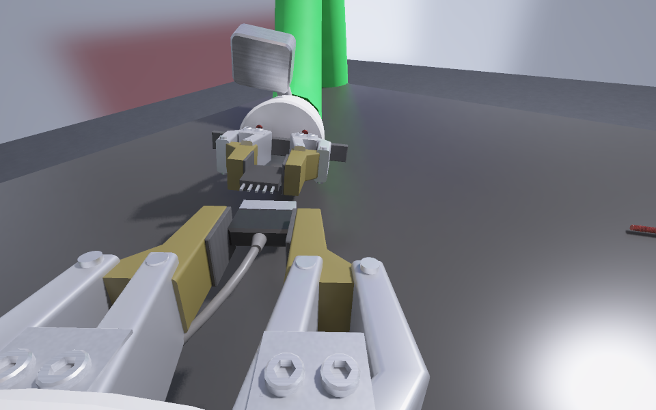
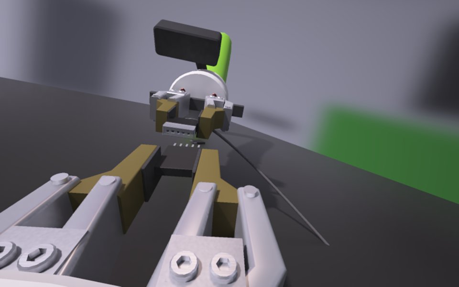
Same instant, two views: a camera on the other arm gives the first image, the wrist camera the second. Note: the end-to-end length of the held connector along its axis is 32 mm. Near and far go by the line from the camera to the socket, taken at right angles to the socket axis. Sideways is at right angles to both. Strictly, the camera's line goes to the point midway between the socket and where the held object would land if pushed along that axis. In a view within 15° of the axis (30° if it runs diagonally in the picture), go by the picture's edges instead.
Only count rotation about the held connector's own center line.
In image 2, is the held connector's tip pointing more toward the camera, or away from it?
Away
